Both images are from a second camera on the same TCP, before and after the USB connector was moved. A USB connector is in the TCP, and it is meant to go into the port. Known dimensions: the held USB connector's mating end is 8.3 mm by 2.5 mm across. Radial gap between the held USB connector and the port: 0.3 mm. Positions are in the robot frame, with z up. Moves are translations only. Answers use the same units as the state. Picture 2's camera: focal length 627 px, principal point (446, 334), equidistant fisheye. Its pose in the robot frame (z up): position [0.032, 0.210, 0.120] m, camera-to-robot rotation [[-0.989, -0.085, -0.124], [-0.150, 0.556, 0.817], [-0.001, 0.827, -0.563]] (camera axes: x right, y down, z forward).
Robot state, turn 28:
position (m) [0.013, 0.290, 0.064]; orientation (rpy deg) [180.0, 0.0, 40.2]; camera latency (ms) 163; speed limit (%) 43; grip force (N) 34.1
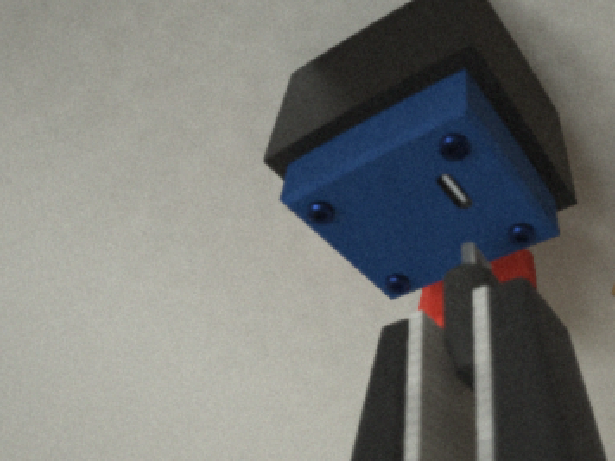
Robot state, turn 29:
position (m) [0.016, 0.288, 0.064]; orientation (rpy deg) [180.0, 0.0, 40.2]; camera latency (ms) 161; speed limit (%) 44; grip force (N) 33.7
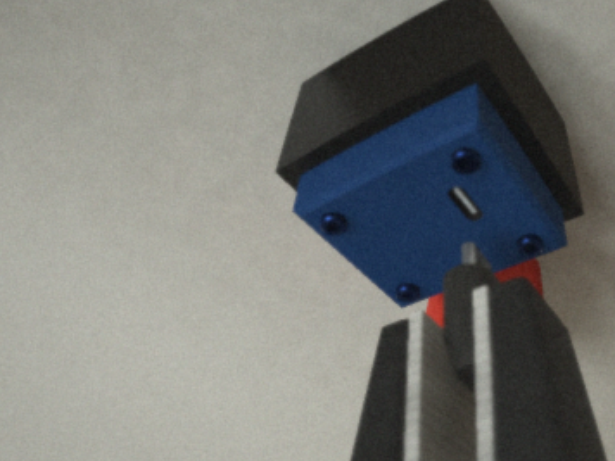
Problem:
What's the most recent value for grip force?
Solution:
33.7 N
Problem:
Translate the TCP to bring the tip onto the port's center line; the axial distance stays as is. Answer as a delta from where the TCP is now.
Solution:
[0.003, -0.006, 0.000]
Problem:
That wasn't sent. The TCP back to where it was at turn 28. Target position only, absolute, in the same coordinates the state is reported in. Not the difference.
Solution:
[0.013, 0.290, 0.064]
